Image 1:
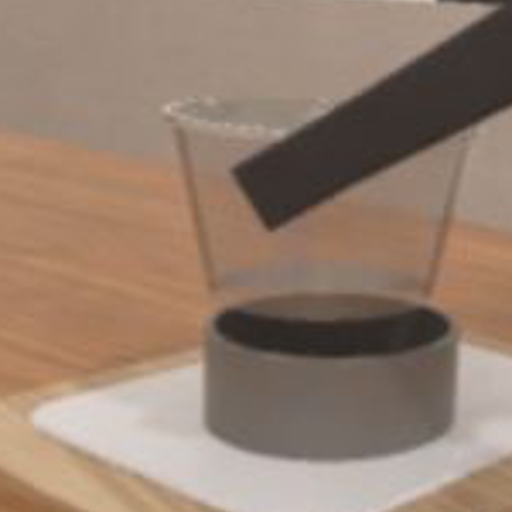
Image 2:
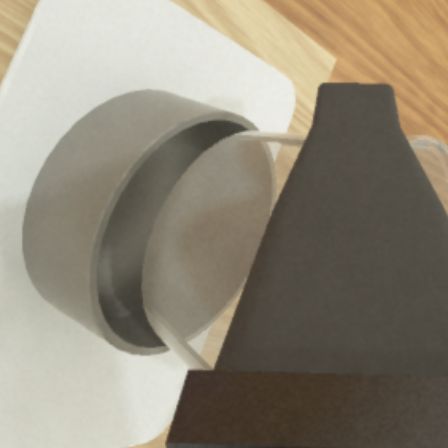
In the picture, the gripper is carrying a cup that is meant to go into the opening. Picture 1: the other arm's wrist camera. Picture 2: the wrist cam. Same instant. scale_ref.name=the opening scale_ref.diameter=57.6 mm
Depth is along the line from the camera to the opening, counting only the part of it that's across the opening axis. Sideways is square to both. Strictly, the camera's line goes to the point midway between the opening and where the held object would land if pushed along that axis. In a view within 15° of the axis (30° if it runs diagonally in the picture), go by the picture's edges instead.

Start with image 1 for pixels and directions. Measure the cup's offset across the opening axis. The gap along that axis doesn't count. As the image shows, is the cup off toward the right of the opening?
No
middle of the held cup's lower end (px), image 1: (322, 289)
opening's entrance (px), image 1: (334, 322)
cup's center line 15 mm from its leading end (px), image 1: (324, 230)
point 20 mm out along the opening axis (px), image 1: (337, 243)
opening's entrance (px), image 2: (197, 233)
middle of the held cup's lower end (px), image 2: (231, 238)
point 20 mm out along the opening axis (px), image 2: (259, 262)
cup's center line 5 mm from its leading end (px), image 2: (246, 245)
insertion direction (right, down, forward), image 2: [-0.82, -0.24, 0.52]
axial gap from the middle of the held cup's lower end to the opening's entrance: 8.1 mm
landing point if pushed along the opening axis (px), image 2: (207, 227)
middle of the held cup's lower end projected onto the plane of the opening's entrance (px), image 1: (321, 321)

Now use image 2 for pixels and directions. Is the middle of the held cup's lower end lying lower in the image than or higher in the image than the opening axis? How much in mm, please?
2.3 mm higher
